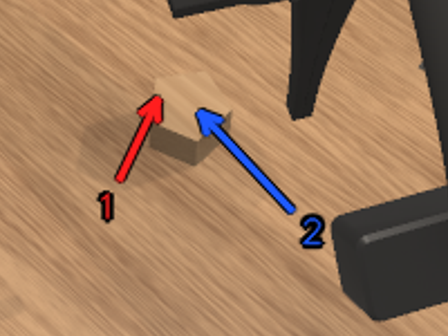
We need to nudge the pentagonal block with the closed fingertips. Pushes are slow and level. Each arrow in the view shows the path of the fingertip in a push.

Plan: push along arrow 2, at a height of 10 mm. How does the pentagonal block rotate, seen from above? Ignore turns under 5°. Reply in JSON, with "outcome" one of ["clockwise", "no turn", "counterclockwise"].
{"outcome": "counterclockwise"}
